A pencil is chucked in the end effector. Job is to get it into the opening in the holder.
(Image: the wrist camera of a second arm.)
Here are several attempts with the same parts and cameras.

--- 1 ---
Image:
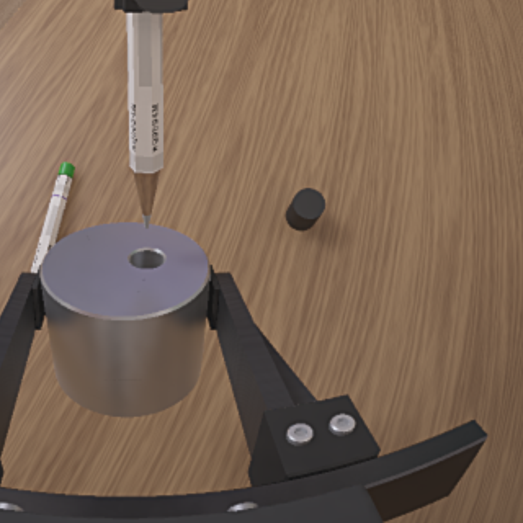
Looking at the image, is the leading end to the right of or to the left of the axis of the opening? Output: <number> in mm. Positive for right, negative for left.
0

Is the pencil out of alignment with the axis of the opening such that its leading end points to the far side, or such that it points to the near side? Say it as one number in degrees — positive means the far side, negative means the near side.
0

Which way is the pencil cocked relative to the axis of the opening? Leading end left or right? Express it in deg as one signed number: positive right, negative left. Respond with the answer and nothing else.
0

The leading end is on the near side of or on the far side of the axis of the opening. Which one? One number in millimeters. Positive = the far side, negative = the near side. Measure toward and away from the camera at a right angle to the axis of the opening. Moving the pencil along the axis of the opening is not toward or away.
0

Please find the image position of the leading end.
x=146, y=227

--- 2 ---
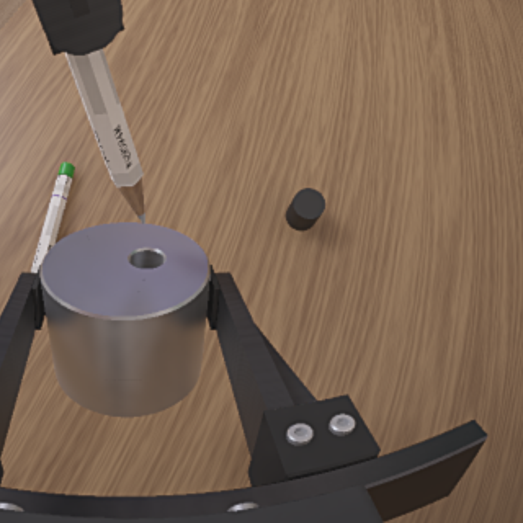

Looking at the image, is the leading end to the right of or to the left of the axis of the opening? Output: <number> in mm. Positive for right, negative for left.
-1

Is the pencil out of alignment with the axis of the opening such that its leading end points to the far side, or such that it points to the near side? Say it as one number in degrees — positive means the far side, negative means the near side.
17

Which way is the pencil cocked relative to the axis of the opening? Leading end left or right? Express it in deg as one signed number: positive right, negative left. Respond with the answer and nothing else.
13

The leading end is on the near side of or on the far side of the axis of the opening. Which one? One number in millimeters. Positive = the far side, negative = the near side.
2

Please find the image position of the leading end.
x=144, y=223

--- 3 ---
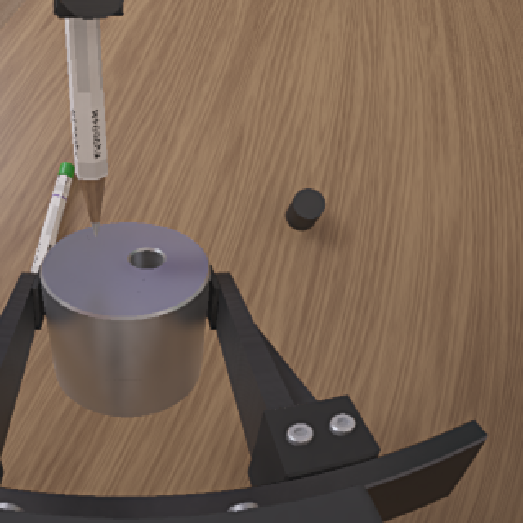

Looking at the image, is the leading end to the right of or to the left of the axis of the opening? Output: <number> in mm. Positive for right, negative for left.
-14

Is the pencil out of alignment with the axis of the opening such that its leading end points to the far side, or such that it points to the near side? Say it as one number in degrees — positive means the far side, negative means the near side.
-1

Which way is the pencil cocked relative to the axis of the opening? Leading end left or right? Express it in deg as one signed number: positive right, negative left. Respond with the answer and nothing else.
1

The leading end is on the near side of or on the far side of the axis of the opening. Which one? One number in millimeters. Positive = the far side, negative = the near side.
-2

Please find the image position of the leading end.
x=96, y=235

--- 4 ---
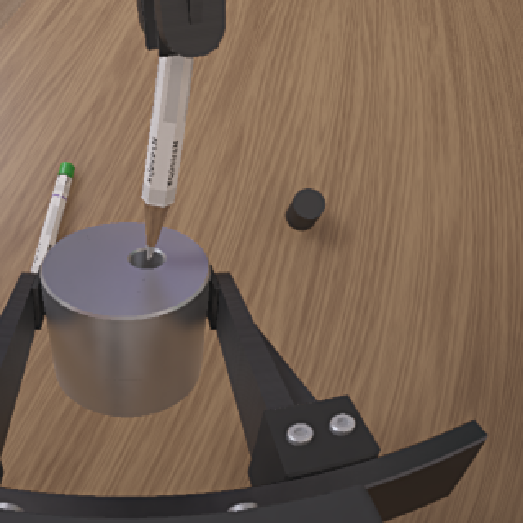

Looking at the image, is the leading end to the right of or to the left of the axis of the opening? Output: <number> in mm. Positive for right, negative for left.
1

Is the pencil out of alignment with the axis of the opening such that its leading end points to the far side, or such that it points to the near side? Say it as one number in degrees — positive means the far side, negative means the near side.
-4

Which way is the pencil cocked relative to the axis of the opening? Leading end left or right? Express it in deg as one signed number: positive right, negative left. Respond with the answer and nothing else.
-7

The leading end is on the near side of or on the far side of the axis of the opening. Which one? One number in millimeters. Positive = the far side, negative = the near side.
-2

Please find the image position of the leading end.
x=148, y=258

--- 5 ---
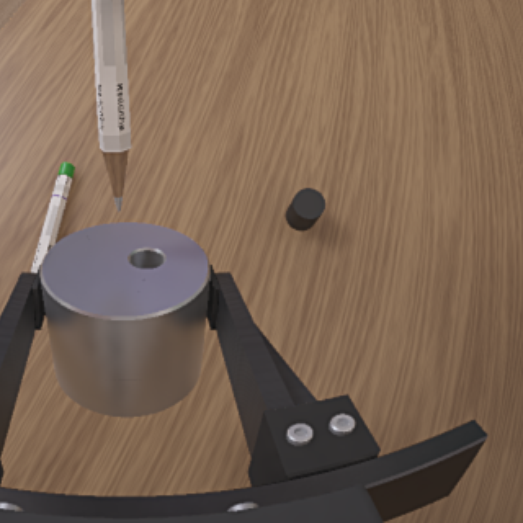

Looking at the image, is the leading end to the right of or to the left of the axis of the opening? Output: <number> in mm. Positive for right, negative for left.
-8

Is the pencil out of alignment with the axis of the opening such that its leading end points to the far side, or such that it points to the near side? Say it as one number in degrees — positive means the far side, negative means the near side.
-5

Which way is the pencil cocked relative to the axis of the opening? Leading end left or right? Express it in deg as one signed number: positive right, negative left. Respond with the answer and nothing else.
2

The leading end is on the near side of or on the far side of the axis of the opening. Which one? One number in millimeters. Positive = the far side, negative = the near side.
4

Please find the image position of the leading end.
x=119, y=210

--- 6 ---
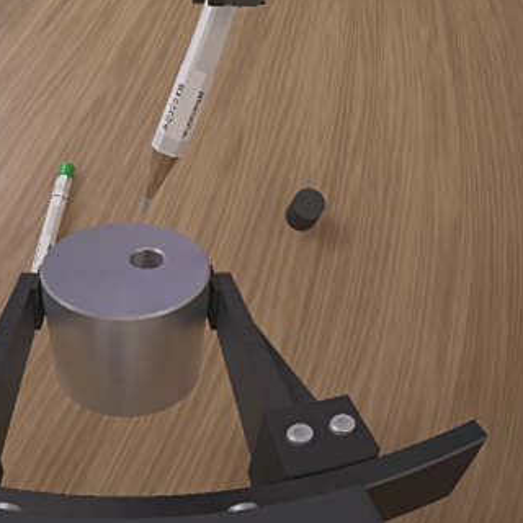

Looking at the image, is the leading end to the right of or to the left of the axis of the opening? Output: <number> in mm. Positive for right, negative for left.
-1

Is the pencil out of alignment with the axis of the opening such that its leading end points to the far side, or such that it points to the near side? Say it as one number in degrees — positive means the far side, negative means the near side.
-4

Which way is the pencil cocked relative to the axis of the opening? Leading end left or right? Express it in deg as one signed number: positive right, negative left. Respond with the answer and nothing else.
-21

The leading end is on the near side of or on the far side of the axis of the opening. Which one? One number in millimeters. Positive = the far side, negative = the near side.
0

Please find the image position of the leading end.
x=141, y=211

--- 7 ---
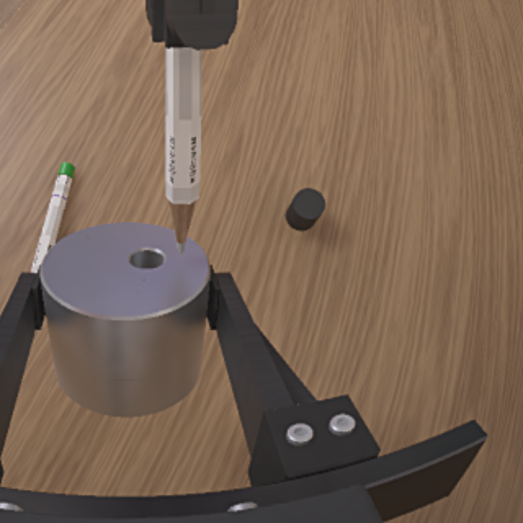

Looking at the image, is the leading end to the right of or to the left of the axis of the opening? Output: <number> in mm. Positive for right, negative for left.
10

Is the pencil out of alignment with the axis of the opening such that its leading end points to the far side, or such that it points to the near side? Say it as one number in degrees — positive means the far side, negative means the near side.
0

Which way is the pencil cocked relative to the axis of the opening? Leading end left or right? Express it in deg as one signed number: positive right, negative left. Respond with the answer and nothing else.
0

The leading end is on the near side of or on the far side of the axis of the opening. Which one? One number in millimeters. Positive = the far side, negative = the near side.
-2

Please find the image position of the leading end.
x=180, y=254

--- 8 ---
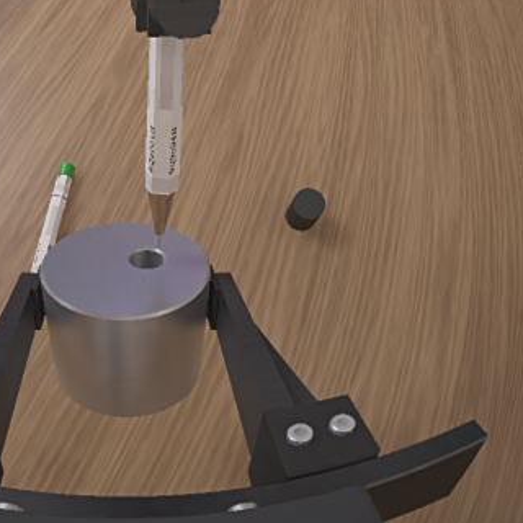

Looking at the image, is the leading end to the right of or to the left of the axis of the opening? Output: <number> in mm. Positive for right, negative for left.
3

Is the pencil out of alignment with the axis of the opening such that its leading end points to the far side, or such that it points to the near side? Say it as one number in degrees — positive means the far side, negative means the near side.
0

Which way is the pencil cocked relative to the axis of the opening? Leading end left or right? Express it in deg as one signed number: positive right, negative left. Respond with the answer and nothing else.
-2

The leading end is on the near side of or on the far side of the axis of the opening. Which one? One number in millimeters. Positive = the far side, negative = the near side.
-2

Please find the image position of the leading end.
x=158, y=246
